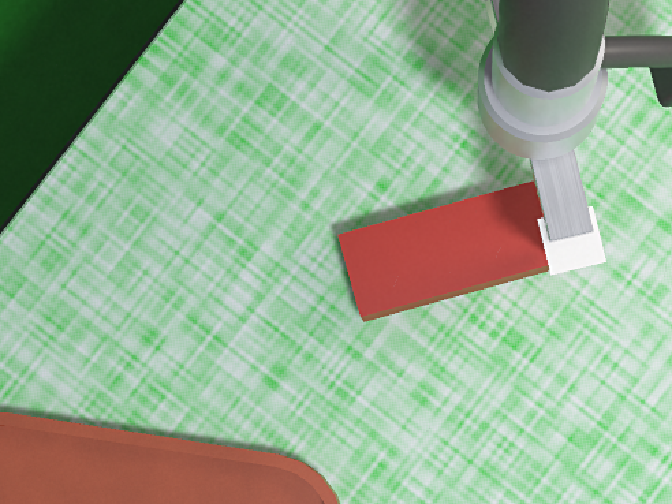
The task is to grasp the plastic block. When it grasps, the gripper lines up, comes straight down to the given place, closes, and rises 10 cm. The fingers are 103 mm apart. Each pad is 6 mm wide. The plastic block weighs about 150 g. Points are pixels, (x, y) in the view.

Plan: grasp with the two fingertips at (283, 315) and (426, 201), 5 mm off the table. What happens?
It slips out as the fingers close.
